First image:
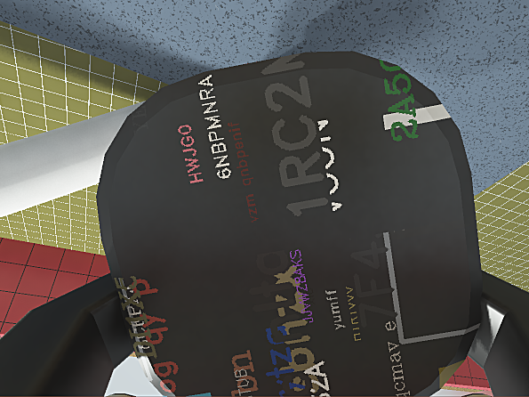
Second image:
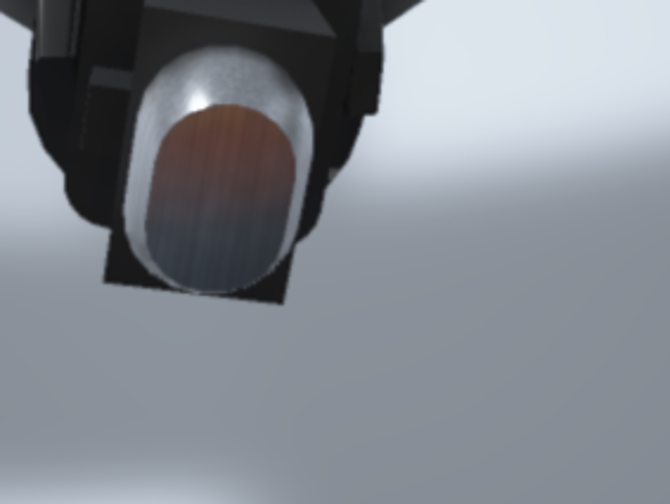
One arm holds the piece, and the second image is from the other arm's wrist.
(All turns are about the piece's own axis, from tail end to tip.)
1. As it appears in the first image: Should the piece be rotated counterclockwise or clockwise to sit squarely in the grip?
Clockwise
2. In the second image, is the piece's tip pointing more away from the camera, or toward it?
Toward
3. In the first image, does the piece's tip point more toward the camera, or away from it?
Away
